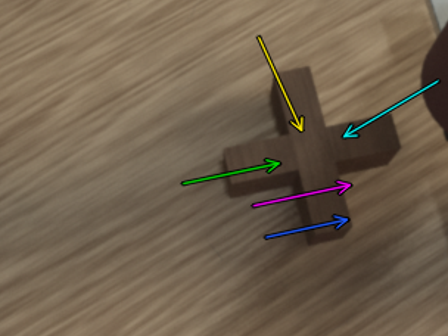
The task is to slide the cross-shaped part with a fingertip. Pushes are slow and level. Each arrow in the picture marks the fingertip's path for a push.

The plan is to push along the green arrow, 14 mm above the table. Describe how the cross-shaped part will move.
It slides along with almost no turn.

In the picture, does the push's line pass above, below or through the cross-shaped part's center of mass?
Through it

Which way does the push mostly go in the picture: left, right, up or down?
right

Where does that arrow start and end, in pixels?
From (183, 183) to (278, 163)
